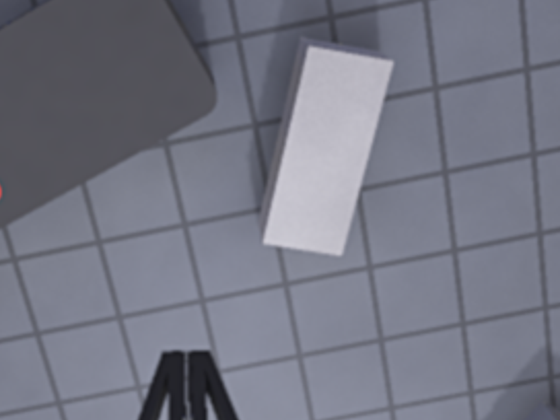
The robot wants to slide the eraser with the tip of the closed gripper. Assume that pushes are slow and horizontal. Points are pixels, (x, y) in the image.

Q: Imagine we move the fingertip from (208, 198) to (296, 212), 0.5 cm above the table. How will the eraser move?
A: It slides, and turns counterclockwise by about 25° (seen from above).
